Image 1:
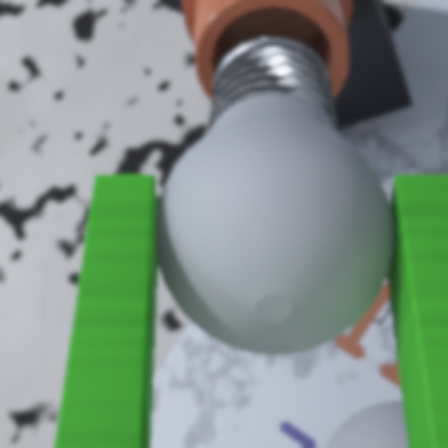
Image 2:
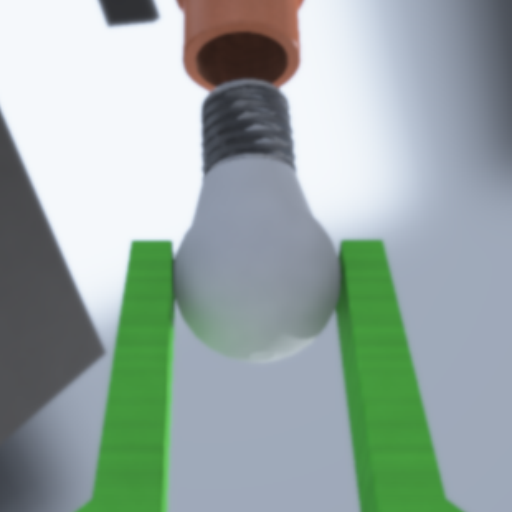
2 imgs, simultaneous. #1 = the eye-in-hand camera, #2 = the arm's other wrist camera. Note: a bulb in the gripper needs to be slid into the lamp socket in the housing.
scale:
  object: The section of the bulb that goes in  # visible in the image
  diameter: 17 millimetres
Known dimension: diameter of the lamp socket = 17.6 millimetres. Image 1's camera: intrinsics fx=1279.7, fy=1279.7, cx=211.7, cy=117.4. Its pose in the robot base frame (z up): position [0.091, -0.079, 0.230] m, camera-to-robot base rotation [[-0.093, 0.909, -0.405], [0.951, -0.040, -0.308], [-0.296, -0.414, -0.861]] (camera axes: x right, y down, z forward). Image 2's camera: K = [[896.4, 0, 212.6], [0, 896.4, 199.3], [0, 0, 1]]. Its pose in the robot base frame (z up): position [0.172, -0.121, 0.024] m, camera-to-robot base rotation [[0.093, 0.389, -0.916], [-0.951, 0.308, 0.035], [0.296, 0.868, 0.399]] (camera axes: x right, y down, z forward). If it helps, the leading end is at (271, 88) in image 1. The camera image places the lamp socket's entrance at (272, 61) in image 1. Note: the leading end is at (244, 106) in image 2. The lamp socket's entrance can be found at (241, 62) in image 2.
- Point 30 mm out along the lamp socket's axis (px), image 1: (281, 171)
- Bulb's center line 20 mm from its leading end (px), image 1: (272, 165)
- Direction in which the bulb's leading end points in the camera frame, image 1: [0.04, -0.50, 0.87]
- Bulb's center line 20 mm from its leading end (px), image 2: (251, 199)
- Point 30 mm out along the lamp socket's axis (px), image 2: (244, 199)
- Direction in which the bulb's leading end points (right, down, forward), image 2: [-0.04, -0.86, 0.51]
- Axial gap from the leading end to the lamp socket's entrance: 9.6 mm
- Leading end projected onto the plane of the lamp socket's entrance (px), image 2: (243, 65)
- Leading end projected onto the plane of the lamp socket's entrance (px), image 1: (269, 57)

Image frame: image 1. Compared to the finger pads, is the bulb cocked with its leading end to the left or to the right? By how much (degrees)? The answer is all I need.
2 degrees right

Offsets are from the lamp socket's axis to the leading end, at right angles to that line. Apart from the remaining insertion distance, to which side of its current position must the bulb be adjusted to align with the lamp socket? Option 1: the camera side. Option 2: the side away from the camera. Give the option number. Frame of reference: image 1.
2

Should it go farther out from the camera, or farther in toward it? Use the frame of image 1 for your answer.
Farther out from the camera, 0.7 mm.

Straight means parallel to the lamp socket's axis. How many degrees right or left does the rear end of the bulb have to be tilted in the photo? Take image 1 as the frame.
2° right.

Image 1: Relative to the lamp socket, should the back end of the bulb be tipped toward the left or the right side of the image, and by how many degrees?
Toward the right side, 2 degrees

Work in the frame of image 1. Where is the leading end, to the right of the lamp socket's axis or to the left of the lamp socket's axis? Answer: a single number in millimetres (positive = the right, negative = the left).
-0.4
